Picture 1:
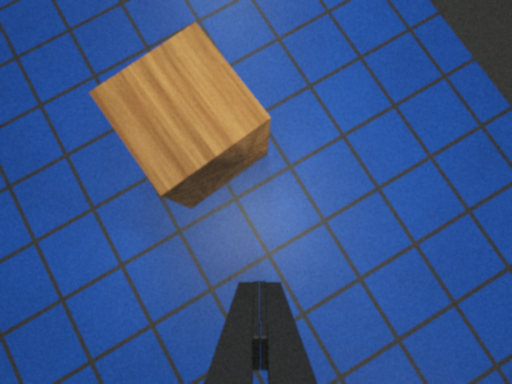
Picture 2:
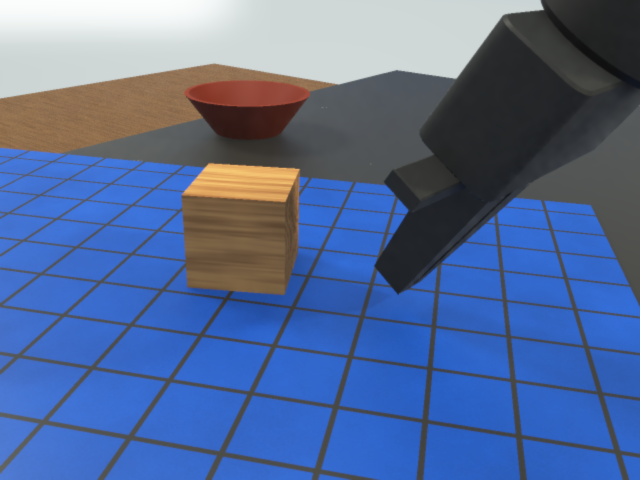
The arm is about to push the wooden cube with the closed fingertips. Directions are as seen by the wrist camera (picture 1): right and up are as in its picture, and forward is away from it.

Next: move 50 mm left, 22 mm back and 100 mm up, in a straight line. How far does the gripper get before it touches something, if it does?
About 40 mm

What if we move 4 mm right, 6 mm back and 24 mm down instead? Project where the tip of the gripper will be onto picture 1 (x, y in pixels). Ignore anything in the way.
[270, 364]
